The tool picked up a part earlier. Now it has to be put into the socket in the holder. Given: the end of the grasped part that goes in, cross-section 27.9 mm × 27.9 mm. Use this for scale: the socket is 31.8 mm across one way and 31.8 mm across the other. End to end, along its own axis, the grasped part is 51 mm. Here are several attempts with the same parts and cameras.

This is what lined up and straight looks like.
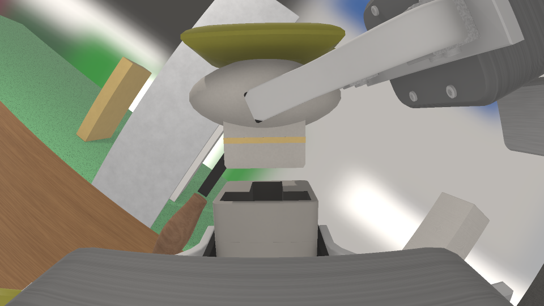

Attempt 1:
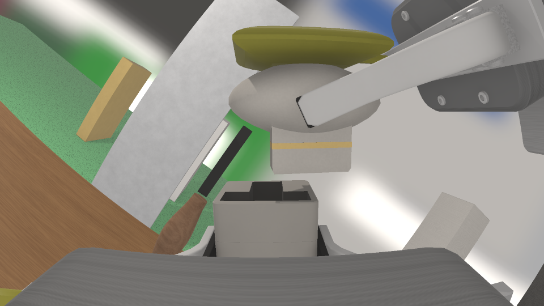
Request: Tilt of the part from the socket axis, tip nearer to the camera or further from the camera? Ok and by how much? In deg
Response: 1° further

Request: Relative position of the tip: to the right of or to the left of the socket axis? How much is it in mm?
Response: 15.2 mm right

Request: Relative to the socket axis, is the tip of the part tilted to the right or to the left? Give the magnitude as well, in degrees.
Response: 0°

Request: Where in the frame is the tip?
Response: (305, 166)

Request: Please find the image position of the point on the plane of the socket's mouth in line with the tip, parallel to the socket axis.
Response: (304, 189)

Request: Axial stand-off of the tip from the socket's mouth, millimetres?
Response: 9.3 mm

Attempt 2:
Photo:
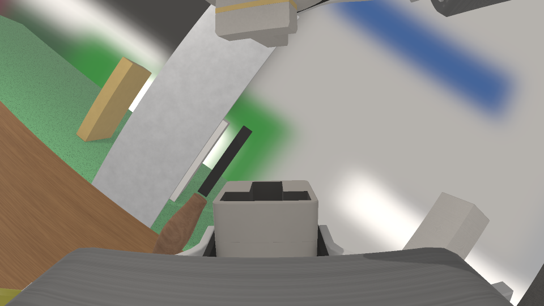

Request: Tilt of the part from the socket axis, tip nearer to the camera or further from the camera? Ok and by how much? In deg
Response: 0°

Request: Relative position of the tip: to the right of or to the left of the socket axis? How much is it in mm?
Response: 0.5 mm right

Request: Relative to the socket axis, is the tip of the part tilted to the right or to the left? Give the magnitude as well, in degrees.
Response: 0°

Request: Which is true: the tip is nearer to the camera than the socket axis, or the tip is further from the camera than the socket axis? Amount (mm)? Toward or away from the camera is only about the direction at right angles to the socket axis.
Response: 2.0 mm nearer

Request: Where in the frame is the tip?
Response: (265, 39)

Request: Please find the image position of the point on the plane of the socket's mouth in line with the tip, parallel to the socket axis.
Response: (267, 191)

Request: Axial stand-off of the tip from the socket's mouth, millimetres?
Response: 58.3 mm

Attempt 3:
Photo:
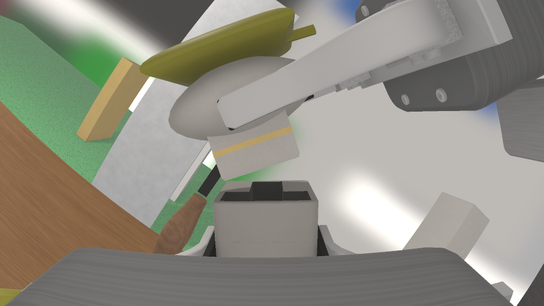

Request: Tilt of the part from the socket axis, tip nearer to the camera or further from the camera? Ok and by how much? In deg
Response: 1° nearer

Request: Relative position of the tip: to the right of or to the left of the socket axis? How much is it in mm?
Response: 0.7 mm left

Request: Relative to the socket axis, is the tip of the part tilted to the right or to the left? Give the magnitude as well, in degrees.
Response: 18° right

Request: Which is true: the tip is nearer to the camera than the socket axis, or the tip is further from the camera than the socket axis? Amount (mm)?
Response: 2.2 mm nearer

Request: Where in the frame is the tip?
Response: (264, 163)

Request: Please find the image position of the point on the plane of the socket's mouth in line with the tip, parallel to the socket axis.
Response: (264, 191)

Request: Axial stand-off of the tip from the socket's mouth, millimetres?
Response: 11.0 mm

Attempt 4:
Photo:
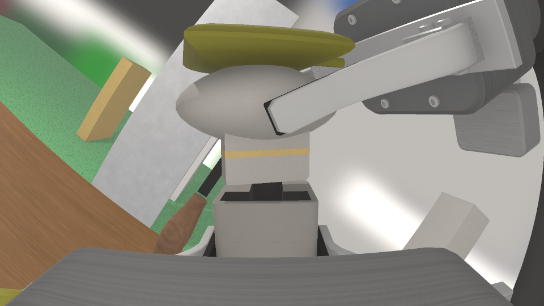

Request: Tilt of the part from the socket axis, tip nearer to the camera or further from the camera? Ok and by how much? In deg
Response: 0°

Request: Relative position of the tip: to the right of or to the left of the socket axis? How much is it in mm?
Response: 2.8 mm left

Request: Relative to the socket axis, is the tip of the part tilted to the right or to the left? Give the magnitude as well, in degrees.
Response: 0°

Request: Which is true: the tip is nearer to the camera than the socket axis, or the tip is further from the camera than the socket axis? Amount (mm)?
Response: 7.9 mm nearer

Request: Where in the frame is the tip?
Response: (258, 175)

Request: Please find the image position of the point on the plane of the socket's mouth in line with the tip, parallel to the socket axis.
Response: (259, 195)

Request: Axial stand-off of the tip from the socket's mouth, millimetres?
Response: 7.5 mm

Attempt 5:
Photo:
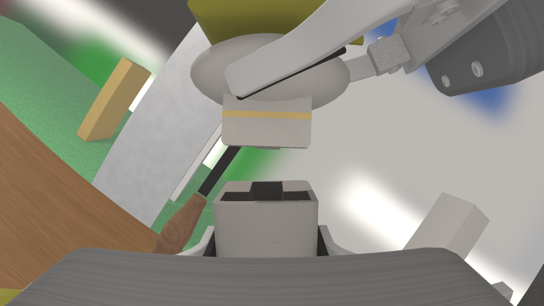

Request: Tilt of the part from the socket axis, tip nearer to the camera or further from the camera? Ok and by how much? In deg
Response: 8° nearer

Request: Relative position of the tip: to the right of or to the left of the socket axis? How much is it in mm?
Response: 0.6 mm right

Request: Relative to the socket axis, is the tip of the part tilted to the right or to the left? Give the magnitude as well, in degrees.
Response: 3° left

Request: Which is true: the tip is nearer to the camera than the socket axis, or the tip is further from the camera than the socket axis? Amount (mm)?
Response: 9.8 mm nearer

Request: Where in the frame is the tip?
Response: (267, 147)

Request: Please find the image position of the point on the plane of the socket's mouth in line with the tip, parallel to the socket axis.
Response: (268, 196)

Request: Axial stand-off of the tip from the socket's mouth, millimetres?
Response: 17.6 mm

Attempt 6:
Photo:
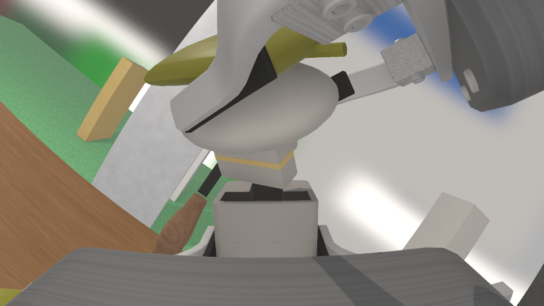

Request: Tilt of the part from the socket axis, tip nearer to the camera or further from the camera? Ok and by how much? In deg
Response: 23° further

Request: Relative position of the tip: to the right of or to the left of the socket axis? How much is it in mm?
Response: 2.2 mm right

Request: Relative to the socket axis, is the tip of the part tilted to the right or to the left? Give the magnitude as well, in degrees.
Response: 12° right

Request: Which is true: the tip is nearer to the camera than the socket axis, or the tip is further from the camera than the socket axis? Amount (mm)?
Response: 0.0 mm

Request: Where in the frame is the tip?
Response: (271, 163)

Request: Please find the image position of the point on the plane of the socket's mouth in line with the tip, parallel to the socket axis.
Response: (272, 189)

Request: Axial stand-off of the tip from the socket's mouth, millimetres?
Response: 10.6 mm

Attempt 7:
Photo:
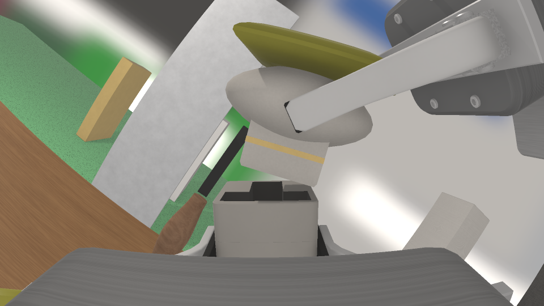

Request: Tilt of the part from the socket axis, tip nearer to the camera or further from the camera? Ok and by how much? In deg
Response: 1° further

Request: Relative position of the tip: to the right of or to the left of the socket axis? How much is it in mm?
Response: 5.7 mm right

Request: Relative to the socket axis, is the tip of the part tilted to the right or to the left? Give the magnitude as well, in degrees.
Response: 16° left

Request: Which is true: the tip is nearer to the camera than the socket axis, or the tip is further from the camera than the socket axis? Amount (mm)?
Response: 0.1 mm further

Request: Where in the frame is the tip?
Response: (280, 170)

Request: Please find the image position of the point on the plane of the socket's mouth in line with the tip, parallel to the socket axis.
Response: (280, 189)

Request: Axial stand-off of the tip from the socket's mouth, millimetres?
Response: 7.7 mm
